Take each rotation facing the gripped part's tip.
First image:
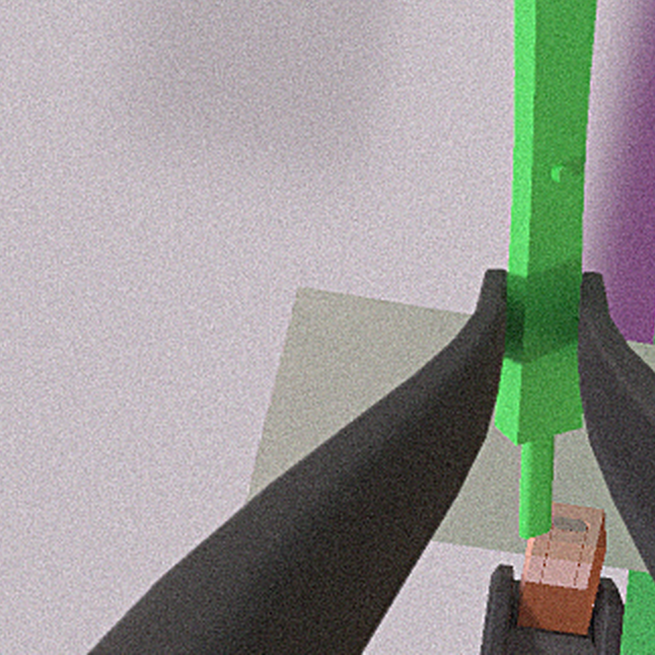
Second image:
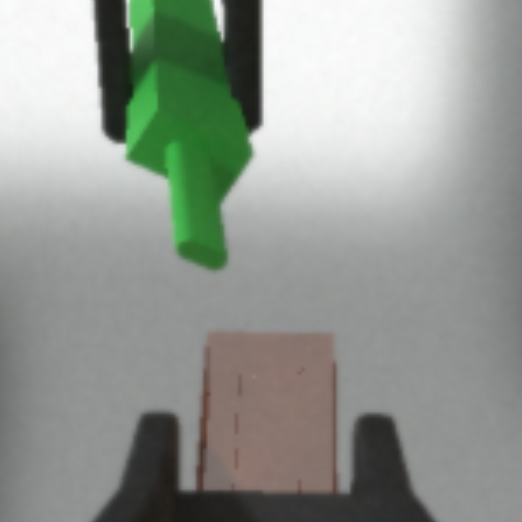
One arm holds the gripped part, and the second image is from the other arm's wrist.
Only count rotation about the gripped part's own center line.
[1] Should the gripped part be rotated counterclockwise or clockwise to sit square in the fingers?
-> counterclockwise
